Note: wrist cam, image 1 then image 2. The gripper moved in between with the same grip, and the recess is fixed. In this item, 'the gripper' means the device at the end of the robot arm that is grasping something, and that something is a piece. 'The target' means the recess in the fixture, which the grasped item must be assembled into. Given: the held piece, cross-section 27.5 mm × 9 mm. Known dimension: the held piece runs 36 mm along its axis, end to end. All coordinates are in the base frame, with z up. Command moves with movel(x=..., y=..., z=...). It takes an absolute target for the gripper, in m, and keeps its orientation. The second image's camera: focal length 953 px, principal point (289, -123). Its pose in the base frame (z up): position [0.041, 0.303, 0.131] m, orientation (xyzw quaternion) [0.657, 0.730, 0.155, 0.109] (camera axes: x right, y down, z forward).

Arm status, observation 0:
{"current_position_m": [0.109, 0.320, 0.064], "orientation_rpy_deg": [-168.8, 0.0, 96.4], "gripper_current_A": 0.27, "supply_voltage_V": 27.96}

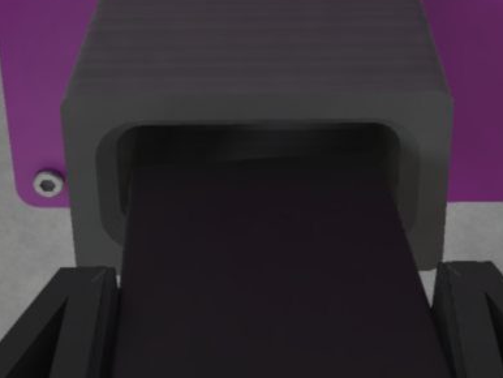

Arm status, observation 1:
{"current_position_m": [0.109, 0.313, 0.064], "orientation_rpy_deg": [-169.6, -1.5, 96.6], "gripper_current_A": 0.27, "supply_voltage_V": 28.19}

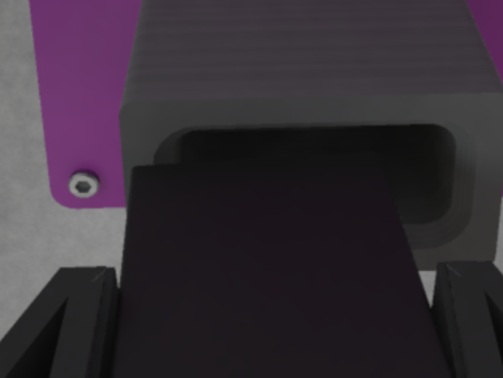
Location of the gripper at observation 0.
[0.109, 0.320, 0.064]

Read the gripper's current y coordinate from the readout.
0.313

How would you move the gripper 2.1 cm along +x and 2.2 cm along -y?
movel(x=0.130, y=0.291, z=0.064)
